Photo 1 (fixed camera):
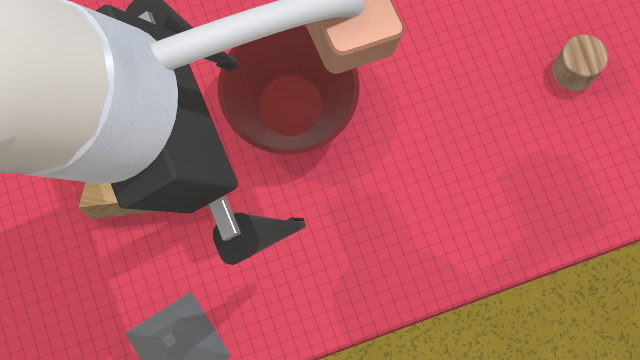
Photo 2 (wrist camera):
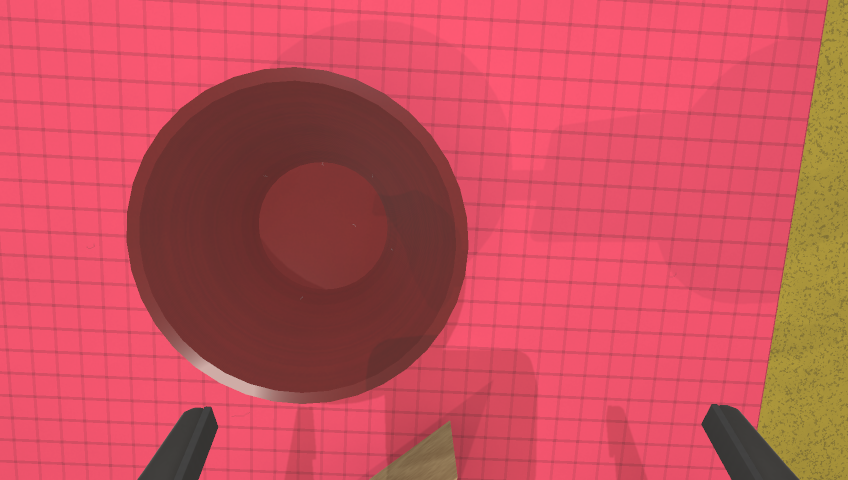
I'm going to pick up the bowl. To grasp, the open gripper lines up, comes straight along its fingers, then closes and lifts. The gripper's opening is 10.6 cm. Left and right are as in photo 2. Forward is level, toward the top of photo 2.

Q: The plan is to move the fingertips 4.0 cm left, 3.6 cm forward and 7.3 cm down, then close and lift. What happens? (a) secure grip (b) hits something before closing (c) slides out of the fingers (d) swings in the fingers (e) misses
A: a

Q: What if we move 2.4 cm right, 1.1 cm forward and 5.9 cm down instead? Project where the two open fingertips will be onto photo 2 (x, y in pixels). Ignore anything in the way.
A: (356, 295) and (677, 295)

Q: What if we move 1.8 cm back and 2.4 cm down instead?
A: (255, 432) and (648, 429)
